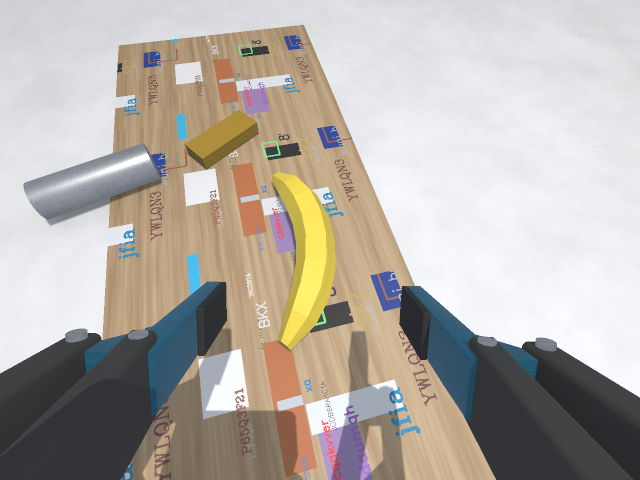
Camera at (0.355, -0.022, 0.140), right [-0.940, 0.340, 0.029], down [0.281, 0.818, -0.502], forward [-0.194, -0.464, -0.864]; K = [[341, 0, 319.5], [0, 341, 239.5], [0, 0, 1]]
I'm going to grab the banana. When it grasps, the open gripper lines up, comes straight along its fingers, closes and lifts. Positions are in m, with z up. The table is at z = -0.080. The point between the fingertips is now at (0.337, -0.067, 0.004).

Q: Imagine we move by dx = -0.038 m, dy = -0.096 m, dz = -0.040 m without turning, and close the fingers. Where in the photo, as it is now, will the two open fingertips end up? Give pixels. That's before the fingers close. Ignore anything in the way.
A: (264, 174) and (372, 177)

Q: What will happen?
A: The fingers miss it, and close on air.
